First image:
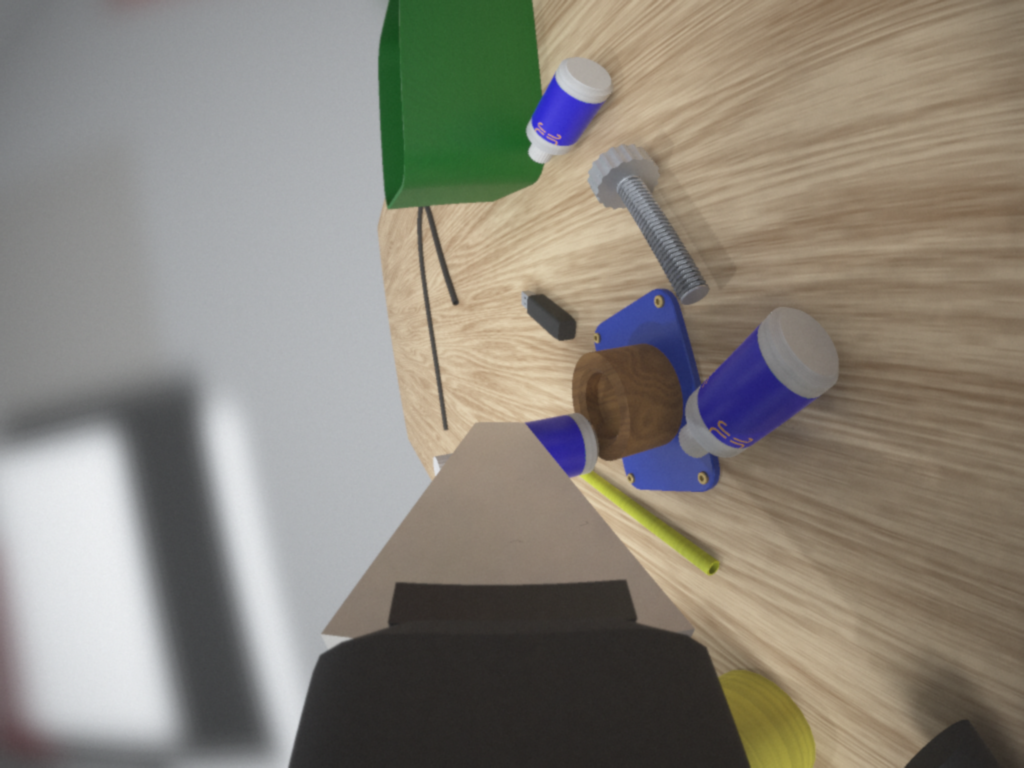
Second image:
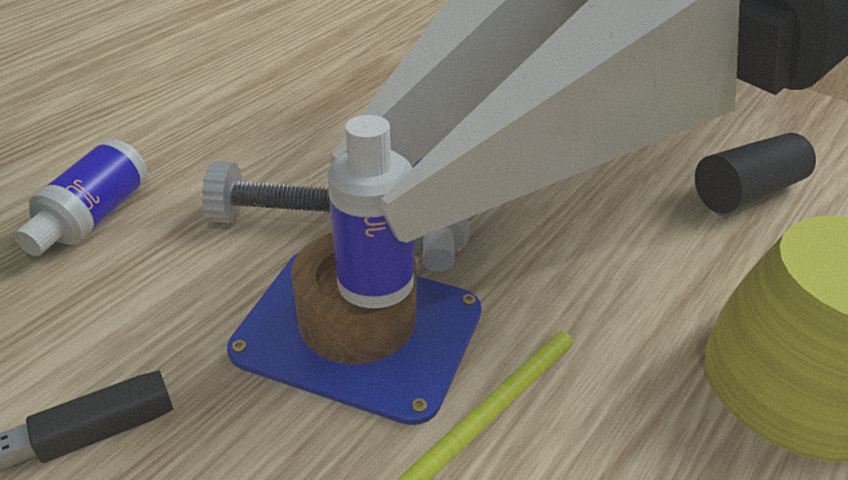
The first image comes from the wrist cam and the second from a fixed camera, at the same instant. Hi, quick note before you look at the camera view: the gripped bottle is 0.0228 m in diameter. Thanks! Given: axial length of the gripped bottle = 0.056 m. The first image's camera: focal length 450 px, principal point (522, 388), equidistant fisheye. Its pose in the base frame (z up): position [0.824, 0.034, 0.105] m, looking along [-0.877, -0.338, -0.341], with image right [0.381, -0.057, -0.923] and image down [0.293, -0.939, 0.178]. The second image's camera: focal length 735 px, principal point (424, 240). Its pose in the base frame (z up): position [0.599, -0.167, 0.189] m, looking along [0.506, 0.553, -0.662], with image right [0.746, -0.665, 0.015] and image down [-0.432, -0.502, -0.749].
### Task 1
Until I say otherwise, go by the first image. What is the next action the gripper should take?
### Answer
Swing the gripped bottle's tail end 2.3° further from the camera, pivoting on its leading end. Move the gripped bottle 11.2 mm toward the top of the picture and 8.5 mm nearer to the camera. Then slide it straight in.
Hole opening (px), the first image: (598, 407)
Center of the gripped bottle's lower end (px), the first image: (585, 442)
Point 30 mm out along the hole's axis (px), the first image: (520, 424)
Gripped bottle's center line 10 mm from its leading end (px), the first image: (561, 447)
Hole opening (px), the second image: (354, 269)
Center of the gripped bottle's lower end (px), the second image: (376, 286)
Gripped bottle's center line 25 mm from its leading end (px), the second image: (372, 220)
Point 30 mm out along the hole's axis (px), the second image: (349, 194)
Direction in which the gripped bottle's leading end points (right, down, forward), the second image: [0.00, 0.78, 0.63]
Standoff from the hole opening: 4.1 mm
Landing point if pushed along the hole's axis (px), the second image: (376, 296)
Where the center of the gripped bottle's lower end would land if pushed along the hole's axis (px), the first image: (594, 439)
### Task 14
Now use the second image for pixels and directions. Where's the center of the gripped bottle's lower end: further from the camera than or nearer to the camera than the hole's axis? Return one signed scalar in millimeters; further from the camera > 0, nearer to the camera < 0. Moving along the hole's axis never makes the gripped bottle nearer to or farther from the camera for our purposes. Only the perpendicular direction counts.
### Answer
-12.5
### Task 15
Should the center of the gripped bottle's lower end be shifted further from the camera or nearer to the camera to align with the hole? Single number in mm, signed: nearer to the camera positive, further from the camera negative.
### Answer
-12.5
